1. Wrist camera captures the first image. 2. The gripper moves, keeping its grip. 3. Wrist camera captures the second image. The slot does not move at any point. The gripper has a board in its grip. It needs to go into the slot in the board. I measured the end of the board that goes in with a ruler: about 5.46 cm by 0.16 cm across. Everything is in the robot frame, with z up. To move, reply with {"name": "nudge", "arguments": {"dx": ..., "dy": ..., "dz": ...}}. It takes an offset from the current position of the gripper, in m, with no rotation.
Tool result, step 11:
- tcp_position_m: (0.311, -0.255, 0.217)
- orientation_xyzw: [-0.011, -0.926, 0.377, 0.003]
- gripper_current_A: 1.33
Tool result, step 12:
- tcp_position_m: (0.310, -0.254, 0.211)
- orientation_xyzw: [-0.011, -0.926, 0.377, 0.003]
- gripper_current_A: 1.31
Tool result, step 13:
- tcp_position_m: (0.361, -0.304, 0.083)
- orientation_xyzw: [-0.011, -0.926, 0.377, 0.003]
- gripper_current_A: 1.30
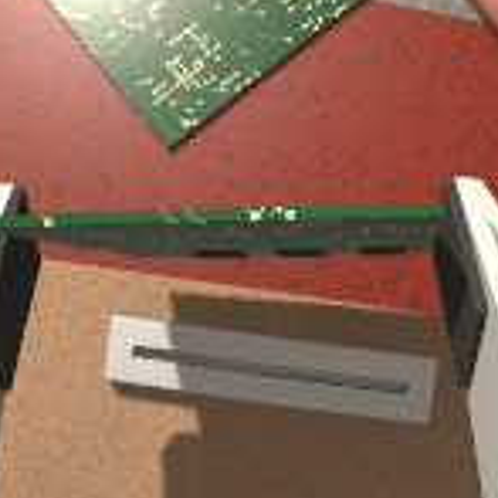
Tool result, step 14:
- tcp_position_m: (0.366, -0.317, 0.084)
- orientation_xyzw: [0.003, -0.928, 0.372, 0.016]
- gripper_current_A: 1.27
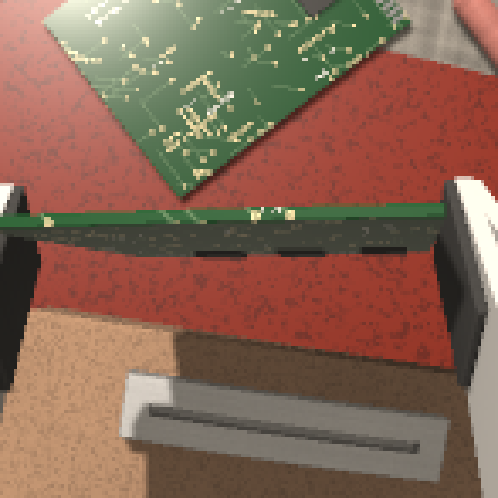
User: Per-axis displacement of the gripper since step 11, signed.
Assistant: (0.055, -0.062, -0.133)
